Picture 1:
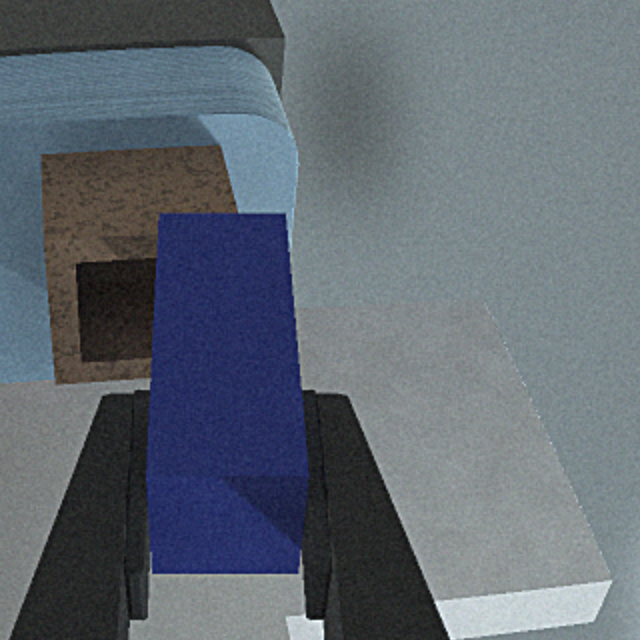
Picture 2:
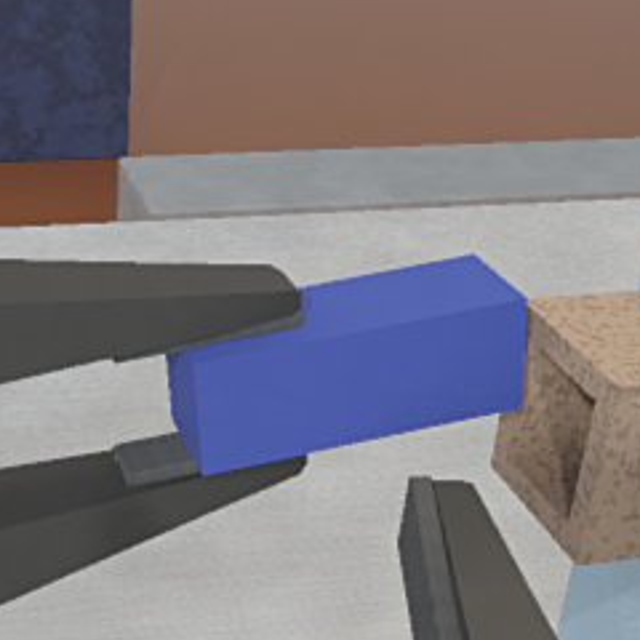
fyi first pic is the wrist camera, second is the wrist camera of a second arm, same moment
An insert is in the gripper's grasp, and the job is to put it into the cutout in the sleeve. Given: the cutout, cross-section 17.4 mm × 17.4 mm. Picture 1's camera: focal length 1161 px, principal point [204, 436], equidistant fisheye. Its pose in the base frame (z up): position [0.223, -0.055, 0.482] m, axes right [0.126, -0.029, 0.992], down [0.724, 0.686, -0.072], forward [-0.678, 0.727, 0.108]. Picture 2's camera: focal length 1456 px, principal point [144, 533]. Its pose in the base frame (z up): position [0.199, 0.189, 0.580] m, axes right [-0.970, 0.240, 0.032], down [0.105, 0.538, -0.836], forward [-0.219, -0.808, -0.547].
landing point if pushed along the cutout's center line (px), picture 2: [524, 327]
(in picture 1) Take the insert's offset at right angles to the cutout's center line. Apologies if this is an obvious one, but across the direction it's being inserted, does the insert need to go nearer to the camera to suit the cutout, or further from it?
further
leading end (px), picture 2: [497, 330]
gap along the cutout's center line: 3.8 mm
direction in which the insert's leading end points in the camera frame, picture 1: [0.00, -0.73, 0.69]
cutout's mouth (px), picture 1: [144, 310]
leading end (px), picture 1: [221, 262]
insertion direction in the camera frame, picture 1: [-0.13, -0.72, 0.68]
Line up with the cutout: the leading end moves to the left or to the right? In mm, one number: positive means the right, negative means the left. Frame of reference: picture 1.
-10.8
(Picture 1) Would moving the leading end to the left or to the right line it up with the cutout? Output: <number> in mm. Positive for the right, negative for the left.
-10.8
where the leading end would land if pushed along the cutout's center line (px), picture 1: [217, 244]
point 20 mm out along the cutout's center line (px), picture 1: [159, 418]
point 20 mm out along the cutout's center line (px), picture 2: [401, 444]
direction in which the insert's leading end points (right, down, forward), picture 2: [0.97, -0.21, 0.15]
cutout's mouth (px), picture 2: [548, 430]
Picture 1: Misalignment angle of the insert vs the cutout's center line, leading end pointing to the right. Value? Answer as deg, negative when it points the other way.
7
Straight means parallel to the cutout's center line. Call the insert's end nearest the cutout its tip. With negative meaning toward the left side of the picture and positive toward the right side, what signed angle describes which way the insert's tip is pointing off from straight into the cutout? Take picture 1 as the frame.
+7°
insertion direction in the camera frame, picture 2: [0.97, -0.11, 0.22]
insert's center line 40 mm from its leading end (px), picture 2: [198, 390]
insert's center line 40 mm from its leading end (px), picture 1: [226, 511]
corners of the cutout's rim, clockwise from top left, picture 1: [75, 262], [211, 254], [207, 354], [81, 363]
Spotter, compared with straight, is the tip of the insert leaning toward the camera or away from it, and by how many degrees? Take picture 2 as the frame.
Toward the camera, 4°
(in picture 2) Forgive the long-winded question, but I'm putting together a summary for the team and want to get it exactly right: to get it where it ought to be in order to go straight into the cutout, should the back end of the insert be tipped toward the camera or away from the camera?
Toward
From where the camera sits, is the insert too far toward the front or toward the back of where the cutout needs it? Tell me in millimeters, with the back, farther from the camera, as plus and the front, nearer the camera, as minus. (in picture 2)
+4.4 mm
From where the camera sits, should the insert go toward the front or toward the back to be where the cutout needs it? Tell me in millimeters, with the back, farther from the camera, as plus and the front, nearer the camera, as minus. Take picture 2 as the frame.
-4.4 mm
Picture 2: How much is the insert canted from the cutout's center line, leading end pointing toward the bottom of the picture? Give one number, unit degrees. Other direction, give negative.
-6
